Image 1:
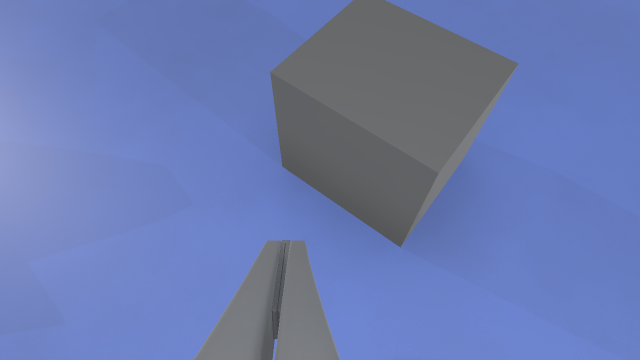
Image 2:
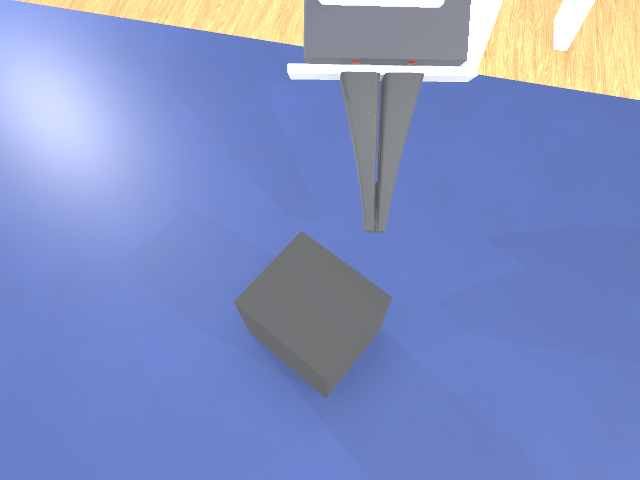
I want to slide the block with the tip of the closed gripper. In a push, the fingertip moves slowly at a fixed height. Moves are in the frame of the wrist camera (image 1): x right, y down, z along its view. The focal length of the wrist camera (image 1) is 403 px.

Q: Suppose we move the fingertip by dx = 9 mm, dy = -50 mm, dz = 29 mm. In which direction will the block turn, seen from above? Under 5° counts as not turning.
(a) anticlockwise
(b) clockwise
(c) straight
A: b
